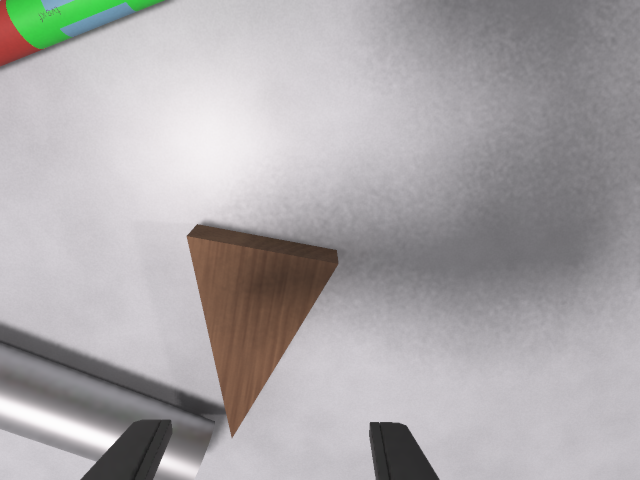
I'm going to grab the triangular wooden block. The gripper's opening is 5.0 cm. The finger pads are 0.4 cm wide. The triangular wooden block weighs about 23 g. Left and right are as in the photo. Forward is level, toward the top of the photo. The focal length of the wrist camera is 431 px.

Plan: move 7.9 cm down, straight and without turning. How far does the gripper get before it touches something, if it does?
About 6.1 cm

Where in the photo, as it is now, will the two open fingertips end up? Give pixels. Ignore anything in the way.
(231, 288) and (347, 290)

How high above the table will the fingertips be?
-0.3 cm

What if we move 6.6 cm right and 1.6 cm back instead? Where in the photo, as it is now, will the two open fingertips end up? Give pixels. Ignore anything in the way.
(426, 472) and (611, 473)

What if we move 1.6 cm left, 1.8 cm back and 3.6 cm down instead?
(164, 391) and (309, 393)

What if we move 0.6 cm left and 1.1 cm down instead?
(165, 395) and (344, 397)
